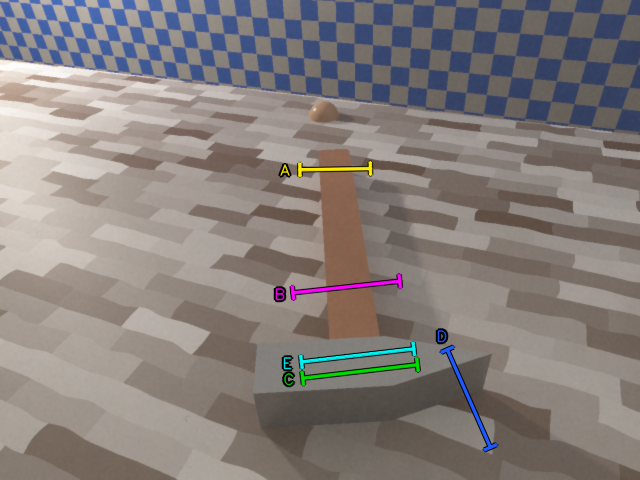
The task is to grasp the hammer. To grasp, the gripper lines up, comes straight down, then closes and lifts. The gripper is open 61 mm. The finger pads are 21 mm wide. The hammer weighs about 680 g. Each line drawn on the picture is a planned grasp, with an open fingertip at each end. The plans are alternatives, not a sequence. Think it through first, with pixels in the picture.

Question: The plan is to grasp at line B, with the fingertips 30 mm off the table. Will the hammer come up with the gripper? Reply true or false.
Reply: Open fingertips: [292, 292] and [399, 281]
Way in: clear.
Between the pads: nothing. They close 8 mm short of it.
Answer: false

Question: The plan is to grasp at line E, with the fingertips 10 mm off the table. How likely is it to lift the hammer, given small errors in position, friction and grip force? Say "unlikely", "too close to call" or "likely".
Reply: Open fingertips: [301, 361] and [413, 348]
Way in: a finger hits the hammer at [298, 355].
Answer: unlikely
